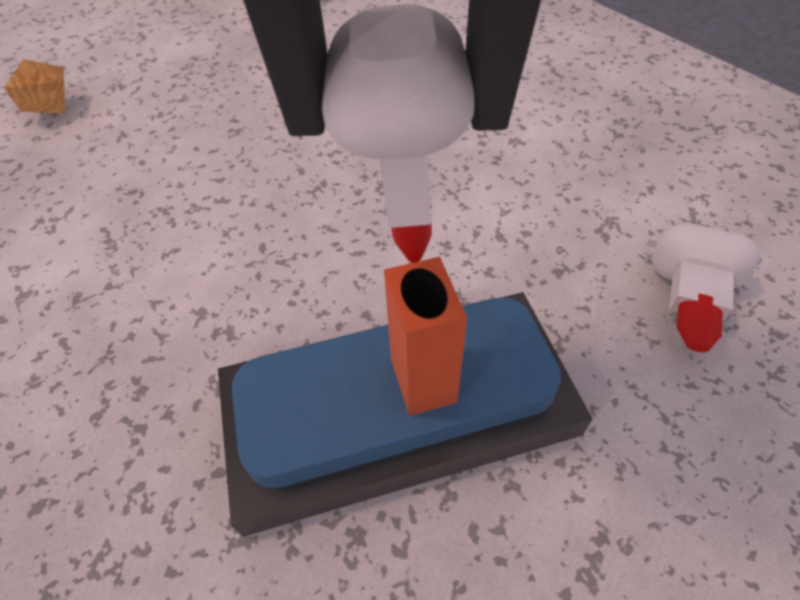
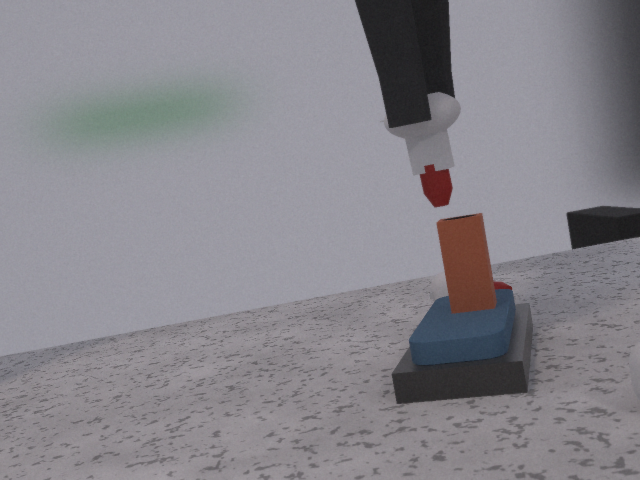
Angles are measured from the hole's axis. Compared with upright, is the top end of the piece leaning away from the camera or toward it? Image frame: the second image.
toward

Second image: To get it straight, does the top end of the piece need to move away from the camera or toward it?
Away

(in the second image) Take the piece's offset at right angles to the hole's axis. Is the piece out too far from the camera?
Yes

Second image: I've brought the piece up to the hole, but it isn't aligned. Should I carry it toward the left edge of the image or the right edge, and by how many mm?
The right edge, 6 mm

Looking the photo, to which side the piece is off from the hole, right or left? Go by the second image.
Left

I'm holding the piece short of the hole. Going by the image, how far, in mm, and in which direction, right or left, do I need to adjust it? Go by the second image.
6 mm, right

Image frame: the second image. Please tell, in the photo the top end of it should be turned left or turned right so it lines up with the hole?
right
